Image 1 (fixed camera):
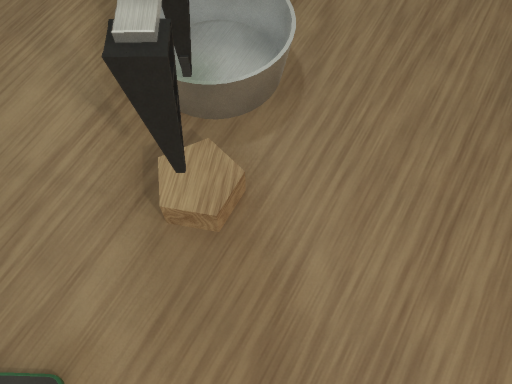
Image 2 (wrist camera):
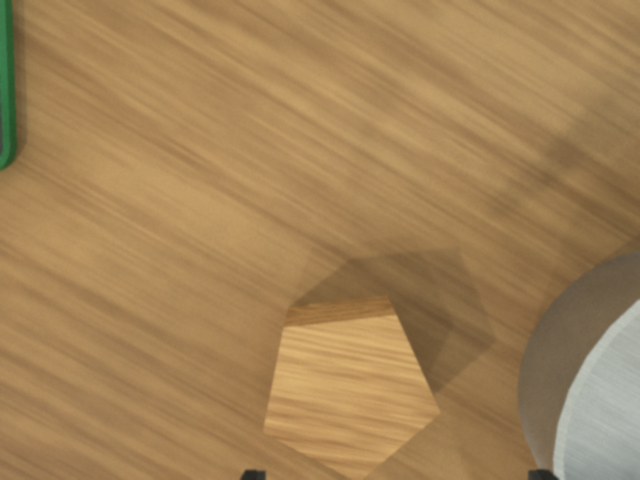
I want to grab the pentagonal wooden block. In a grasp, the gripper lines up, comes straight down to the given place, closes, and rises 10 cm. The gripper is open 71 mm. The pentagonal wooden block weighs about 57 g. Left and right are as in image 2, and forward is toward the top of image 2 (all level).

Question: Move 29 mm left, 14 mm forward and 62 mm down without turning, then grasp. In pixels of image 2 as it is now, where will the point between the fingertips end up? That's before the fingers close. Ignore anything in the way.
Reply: (298, 352)

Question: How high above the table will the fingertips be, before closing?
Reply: 28 mm

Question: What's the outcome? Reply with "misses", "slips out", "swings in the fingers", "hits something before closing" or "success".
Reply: hits something before closing
